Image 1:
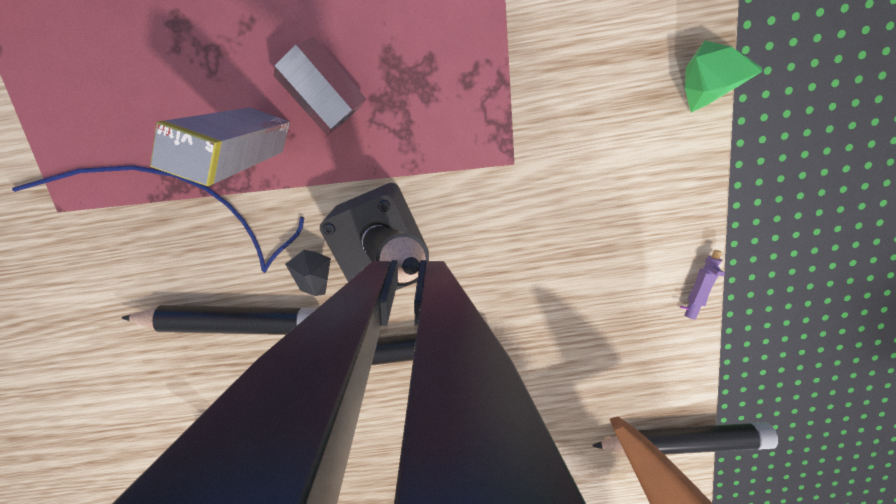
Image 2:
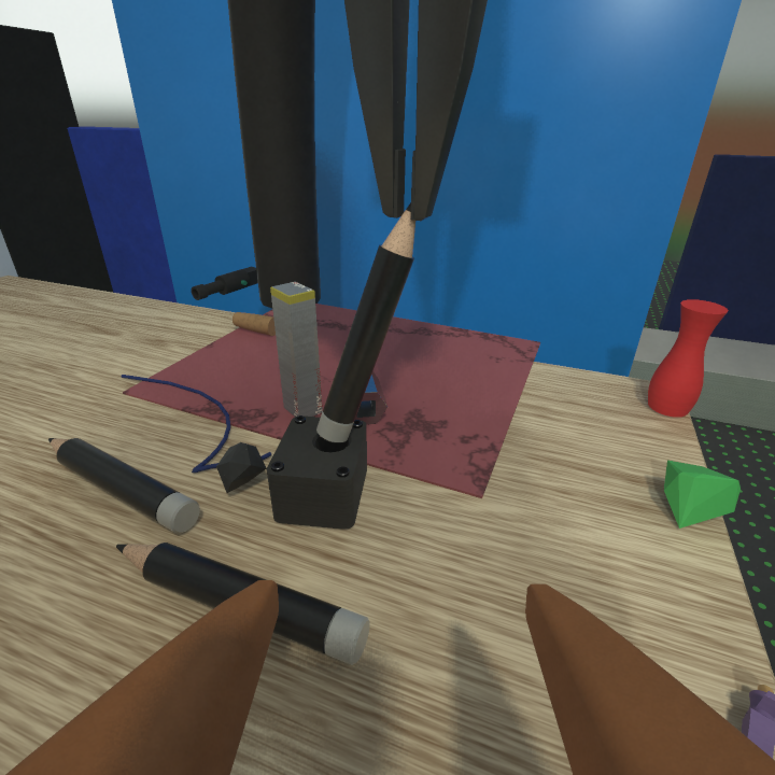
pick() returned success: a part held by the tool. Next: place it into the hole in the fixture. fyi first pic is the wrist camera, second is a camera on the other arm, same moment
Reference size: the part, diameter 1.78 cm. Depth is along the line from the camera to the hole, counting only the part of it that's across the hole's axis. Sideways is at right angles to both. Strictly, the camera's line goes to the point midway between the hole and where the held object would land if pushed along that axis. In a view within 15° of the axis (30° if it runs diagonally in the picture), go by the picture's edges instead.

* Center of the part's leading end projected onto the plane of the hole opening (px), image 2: [332, 440]
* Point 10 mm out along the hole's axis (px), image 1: [376, 245]
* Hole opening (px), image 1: [378, 239]
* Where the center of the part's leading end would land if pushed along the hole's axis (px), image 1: [379, 239]

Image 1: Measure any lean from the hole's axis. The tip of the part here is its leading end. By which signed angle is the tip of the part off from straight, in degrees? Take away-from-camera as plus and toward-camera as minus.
+20°

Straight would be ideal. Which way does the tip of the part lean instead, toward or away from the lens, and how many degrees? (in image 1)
Away from the lens, 20°
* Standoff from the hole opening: 3.7 mm
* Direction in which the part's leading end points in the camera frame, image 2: [-0.34, 0.87, 0.36]
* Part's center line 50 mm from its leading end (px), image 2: [360, 352]

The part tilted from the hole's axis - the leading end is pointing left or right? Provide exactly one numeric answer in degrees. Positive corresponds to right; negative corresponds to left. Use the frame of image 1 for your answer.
-5

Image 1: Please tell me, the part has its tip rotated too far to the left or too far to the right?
Too far to the left.
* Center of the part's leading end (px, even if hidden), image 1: [378, 241]
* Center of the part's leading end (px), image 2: [331, 434]
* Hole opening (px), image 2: [331, 440]
